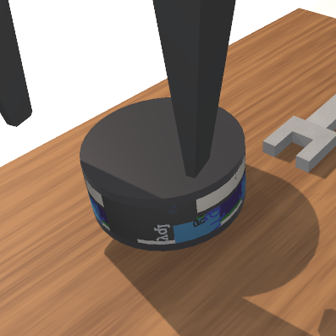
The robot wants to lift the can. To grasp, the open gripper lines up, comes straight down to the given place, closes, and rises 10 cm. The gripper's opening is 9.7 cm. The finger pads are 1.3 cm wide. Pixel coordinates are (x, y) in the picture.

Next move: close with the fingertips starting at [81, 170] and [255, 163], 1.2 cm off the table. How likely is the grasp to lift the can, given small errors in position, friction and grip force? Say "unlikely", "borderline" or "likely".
likely
